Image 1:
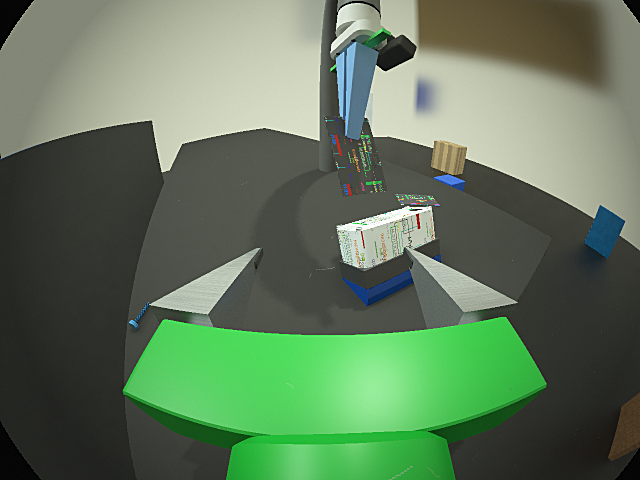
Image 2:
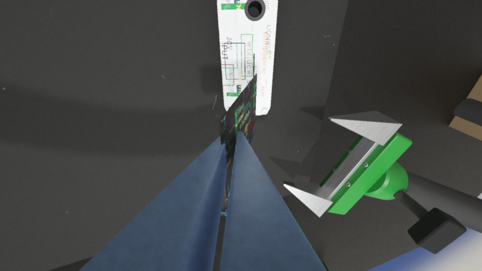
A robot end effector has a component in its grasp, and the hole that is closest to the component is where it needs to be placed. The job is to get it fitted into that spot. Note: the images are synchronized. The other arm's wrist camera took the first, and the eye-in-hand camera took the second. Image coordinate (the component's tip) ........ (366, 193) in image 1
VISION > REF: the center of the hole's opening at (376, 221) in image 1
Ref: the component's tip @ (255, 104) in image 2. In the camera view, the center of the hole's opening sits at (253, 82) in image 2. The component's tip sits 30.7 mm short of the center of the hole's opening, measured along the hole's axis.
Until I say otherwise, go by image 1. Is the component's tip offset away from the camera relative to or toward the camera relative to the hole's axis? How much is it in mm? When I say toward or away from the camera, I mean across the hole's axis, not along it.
Toward, 7.9 mm
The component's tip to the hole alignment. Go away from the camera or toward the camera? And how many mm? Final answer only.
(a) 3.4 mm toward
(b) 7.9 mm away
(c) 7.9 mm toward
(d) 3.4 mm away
b
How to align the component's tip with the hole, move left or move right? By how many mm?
Right, 5.2 mm
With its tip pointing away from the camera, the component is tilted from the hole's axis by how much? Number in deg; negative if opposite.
-10
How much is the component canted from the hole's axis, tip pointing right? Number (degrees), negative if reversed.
3
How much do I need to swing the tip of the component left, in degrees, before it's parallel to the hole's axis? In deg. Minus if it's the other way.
3
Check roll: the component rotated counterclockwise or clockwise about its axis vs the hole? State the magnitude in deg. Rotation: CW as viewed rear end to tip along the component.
0°
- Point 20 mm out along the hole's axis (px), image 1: (373, 202)
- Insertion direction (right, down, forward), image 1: [0.19, 0.96, 0.20]
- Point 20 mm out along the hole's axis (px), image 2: (252, 90)
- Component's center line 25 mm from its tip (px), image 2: (249, 116)
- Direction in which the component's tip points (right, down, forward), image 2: [0.26, -0.49, 0.83]
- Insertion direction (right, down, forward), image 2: [0.10, -0.55, 0.83]
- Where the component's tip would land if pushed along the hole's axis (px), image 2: (256, 91)
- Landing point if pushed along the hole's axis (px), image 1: (372, 223)
